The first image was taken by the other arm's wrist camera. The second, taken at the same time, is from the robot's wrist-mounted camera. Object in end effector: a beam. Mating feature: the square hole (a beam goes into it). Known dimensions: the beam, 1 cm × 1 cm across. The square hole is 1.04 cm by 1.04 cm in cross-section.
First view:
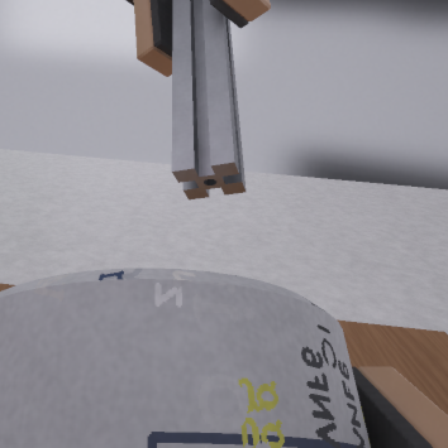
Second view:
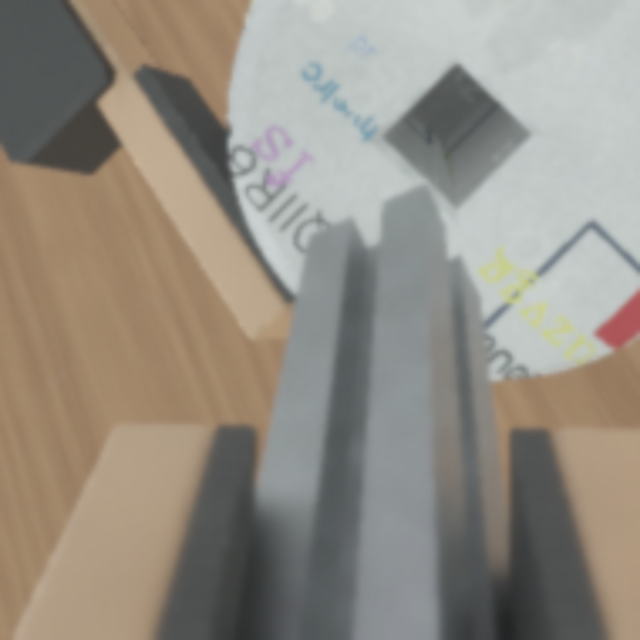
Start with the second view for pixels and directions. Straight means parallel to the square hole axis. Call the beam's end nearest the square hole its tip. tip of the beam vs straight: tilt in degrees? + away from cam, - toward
+2°
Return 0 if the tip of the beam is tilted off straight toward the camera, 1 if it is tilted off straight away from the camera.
1
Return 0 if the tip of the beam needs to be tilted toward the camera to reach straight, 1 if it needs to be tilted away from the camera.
0
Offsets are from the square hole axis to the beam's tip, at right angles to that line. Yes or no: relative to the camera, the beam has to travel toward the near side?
Yes
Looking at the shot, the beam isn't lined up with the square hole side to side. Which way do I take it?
Right
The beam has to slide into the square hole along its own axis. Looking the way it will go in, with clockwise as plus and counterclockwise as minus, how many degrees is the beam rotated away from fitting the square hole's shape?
+20°
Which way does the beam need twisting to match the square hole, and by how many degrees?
Counterclockwise, 20°
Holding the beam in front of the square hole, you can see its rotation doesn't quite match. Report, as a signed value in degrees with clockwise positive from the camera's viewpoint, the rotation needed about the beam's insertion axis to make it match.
-20 degrees
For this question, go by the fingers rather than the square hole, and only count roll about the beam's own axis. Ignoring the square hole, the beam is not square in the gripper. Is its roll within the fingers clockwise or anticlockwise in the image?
Anticlockwise
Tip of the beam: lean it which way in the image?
Left
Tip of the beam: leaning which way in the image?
Right
